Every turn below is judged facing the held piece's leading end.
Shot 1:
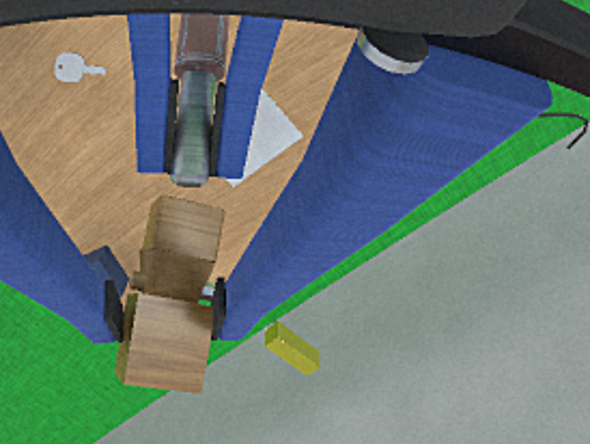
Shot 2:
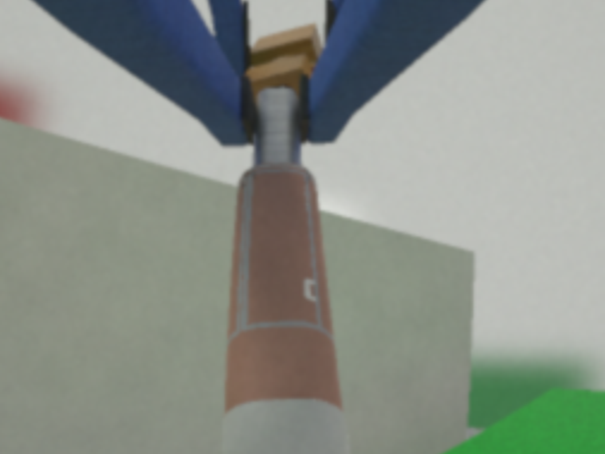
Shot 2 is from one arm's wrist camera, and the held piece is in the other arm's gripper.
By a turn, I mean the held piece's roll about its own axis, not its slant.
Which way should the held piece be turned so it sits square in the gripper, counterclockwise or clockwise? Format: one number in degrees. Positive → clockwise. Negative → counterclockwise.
14
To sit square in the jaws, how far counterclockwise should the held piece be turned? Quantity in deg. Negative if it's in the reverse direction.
-14
